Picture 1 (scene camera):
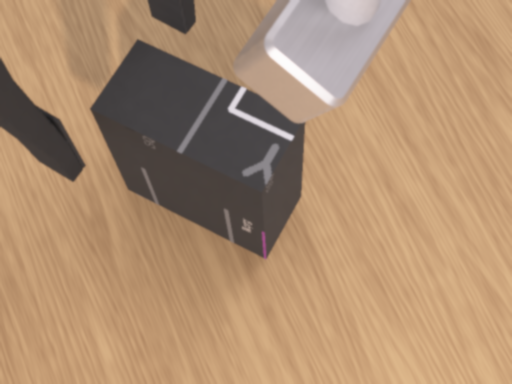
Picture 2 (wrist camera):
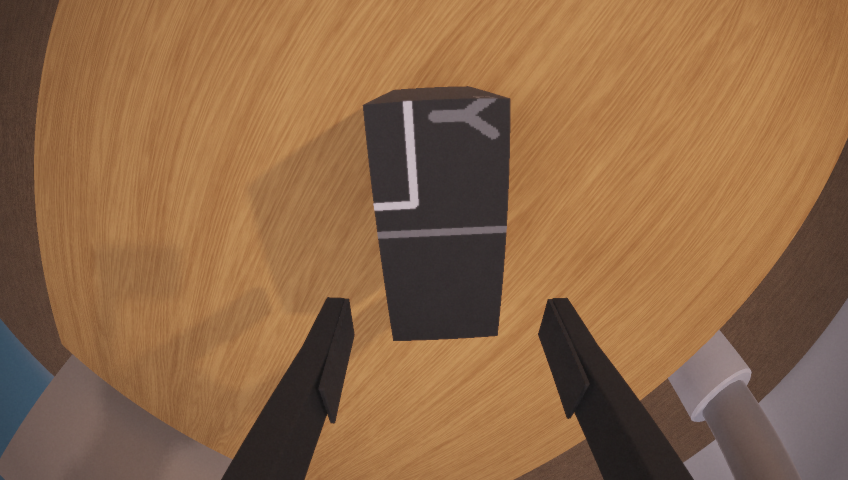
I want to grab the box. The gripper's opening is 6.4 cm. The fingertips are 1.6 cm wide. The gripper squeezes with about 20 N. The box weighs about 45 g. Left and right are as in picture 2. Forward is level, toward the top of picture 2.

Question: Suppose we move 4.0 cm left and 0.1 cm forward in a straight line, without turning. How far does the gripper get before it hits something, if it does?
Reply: About 1.7 cm
